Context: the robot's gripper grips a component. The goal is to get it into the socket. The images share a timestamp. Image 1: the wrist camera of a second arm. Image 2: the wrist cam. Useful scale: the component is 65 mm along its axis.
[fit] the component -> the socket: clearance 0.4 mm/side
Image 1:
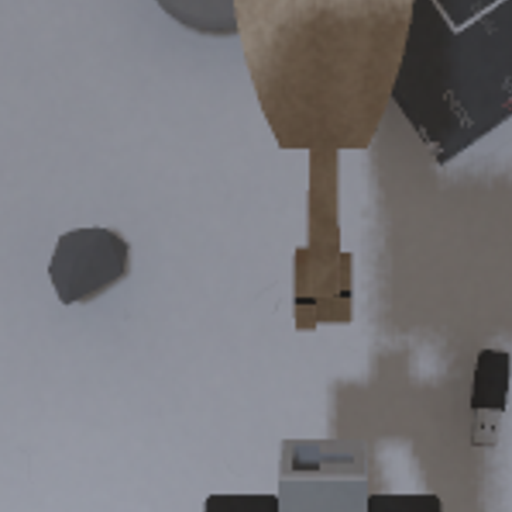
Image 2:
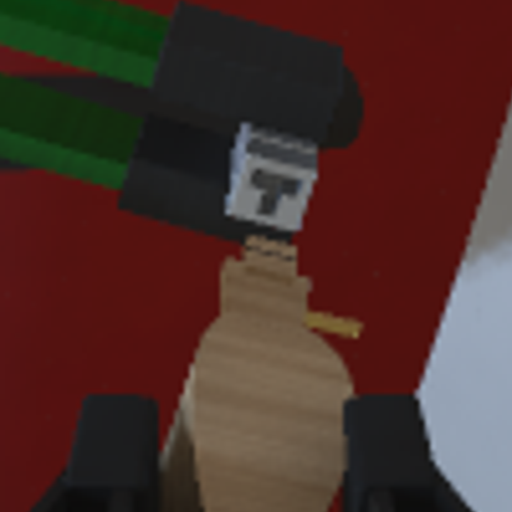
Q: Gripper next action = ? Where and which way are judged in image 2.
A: It's lined up and straight, so push it straight in.
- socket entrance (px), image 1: (323, 457)
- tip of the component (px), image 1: (323, 320)
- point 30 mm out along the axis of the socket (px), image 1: (323, 231)
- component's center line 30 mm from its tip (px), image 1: (323, 66)
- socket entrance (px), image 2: (271, 195)
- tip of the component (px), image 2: (266, 259)
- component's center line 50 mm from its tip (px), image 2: (249, 486)
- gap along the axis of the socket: 19 mm
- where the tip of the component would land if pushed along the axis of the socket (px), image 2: (270, 195)
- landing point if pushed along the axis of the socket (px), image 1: (323, 457)
